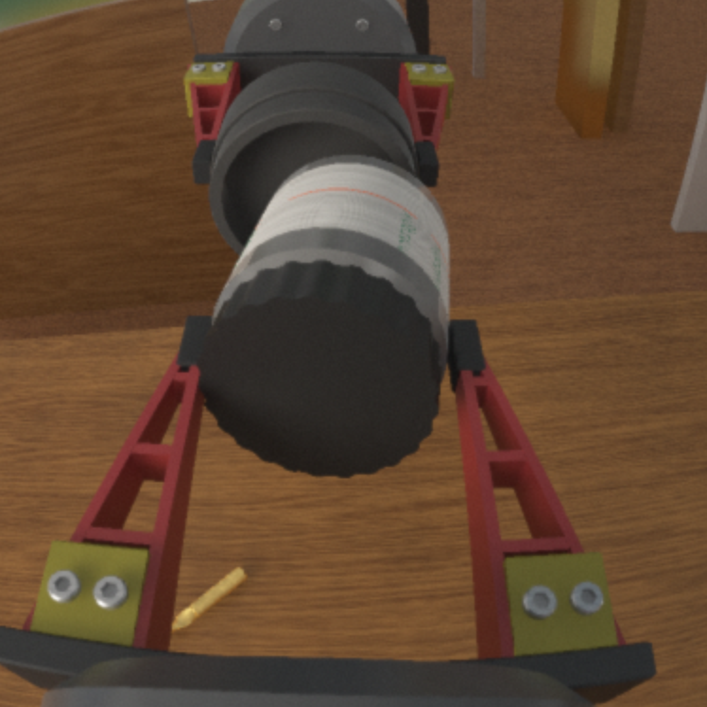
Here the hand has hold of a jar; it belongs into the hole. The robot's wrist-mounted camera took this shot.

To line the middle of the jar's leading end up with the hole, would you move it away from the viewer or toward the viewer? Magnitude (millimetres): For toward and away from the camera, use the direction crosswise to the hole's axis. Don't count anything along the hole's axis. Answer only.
4.0 mm toward
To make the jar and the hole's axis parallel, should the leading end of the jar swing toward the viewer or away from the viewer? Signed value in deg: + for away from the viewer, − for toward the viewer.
-7.7
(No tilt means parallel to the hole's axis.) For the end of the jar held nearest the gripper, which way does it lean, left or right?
left
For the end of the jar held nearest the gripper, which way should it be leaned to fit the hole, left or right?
right
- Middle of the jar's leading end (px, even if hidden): [356, 238]
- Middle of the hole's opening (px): [313, 204]
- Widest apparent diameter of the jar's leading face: 169 px
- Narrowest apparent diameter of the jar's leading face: 145 px
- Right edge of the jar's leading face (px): [440, 245]
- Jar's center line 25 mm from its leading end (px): [343, 288]
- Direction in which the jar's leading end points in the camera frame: [0.21, -0.61, 0.77]
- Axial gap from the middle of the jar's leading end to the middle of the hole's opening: 10.5 mm
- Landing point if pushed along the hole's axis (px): [355, 216]
